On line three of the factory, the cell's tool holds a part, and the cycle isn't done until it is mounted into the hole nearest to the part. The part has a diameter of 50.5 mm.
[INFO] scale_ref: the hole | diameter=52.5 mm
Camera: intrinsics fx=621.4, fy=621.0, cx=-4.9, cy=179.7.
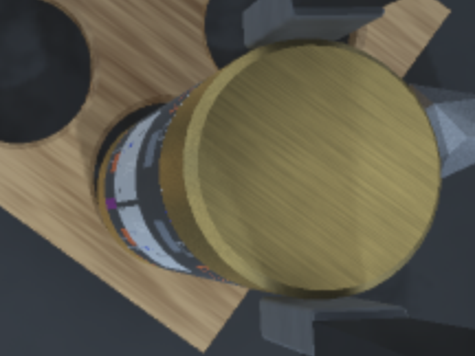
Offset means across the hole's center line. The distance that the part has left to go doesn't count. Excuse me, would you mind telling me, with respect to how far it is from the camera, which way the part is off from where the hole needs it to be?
Too near the camera
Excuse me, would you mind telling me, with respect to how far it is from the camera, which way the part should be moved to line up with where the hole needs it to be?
Farther from the camera
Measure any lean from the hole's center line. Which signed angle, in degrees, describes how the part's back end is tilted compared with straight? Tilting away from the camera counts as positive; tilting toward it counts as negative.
+2.2°
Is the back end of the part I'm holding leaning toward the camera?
No.
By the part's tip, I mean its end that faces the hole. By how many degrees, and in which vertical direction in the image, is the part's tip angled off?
3.9° down
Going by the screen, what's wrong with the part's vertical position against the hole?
It's low
